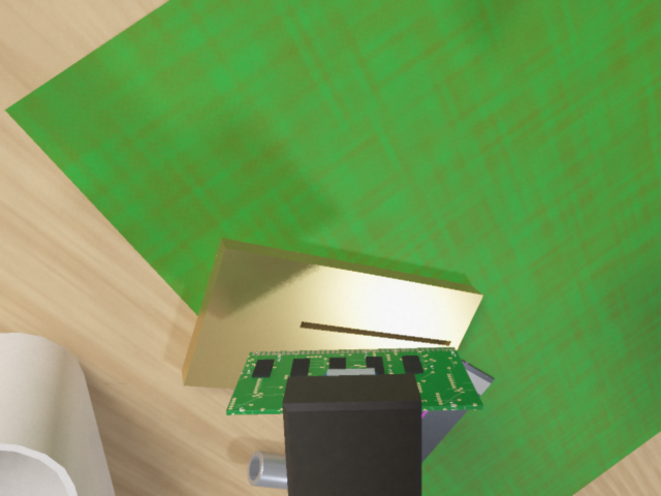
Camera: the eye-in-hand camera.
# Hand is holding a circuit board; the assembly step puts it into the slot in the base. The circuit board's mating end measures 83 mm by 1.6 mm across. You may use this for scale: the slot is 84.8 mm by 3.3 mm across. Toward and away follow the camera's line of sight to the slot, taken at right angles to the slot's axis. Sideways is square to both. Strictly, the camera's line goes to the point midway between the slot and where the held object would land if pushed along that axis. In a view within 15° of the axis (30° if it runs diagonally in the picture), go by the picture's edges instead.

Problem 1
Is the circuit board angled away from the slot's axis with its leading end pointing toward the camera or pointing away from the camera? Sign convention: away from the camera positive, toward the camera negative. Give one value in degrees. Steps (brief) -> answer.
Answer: Leading end at [351, 350]
10 mm back along its center line: [352, 361]
If it were straight, that would be at [360, 365]
The difference has a component of 7.0 px toward the camera
At about 1.89 px/mm, that's 7.0 / 1.89 = 3.7 mm
Its rear end leans asin(3.7 / 10) = 22° that way, so its leading end points away from the camera
Final answer: 22
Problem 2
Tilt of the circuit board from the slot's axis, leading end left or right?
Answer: Right
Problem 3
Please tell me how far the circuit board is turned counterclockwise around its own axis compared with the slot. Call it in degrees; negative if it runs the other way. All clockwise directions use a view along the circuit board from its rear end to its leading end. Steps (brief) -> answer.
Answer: Across its leading end, its midline runs from [254, 353] to [449, 348]
Matched to the slot, that would run from [258, 320] to [442, 380]
So it's rolled about 21° counterclockwise
Final answer: 21
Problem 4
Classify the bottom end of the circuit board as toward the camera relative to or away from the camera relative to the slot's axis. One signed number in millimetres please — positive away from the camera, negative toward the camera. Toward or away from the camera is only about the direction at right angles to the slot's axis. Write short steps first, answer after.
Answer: Leading end at [351, 350], slot at [381, 334]
Gap along the axis ≈ 27.6 mm
Pushed straight in, it lands at [329, 314]
Its miss has a component of 45.6 px toward the camera
Scale that way ≈ 1.65 px/mm
Offset = 45.6 / 1.65 = 27.6 mm
Final answer: -27.6
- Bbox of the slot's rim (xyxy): [300, 321, 451, 346]
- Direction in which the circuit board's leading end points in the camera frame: [0.02, -0.23, 0.97]
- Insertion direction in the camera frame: [-0.33, -0.42, 0.84]
